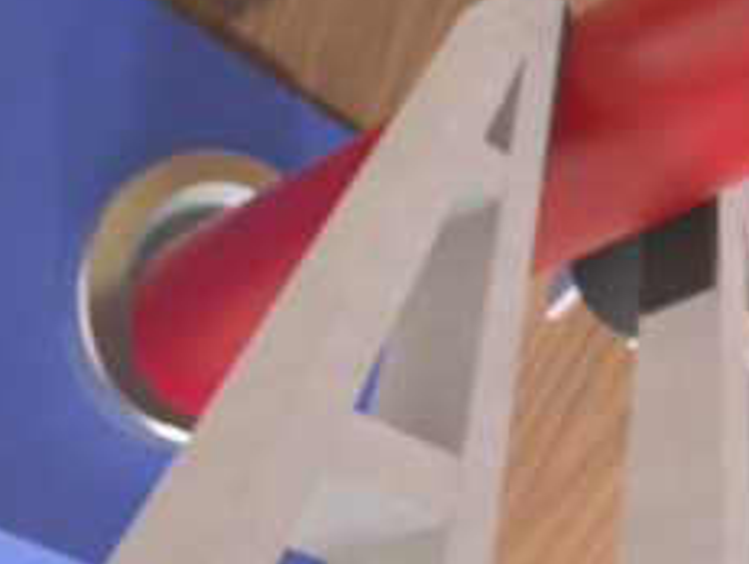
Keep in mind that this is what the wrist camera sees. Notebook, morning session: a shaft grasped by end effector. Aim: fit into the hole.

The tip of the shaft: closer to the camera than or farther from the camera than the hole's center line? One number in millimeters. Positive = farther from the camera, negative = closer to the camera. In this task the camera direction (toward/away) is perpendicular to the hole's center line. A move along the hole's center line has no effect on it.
-5.0

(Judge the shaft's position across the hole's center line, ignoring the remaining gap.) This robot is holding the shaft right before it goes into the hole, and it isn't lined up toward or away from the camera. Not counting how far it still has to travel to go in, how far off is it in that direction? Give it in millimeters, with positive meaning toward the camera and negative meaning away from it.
+5.0 mm

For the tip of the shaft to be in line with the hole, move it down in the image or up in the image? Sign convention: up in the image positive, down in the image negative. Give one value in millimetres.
2.8

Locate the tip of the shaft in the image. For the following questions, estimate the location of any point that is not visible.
(216, 318)

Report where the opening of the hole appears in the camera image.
(222, 284)

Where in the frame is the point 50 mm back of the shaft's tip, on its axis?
(564, 141)

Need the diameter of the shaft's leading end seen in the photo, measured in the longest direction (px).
187 px

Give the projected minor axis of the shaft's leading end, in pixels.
162 px

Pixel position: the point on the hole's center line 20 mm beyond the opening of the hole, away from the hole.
(341, 222)

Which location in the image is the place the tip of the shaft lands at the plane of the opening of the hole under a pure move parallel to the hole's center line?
(192, 329)
